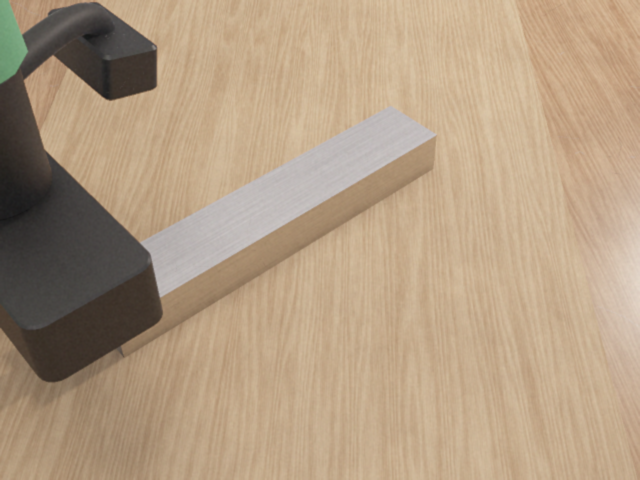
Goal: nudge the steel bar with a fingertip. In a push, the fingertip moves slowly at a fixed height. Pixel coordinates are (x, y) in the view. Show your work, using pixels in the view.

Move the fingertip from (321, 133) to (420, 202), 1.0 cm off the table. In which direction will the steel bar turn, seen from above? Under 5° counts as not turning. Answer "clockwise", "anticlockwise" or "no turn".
Center of mass: (272, 218)
Looking along the push, its line passes 7.6 cm left of the center of mass.
Pushing on the left turns it clockwise.
Answer: clockwise
